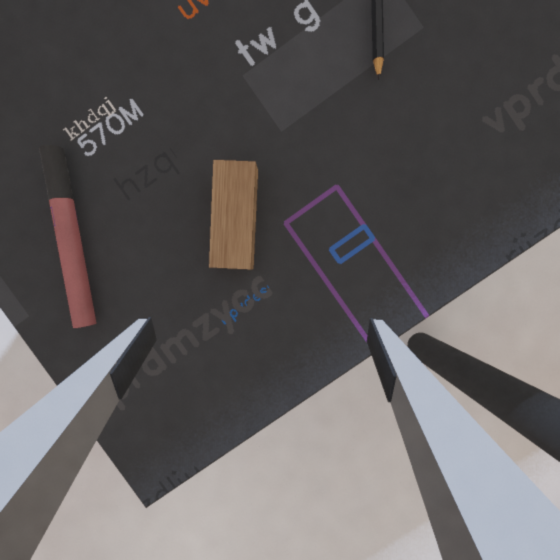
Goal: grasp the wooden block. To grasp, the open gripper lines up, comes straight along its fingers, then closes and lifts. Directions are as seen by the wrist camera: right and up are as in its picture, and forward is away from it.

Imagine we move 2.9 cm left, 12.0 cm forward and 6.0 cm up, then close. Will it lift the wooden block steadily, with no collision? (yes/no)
yes

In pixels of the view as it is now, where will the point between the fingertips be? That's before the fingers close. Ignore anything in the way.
[231, 222]
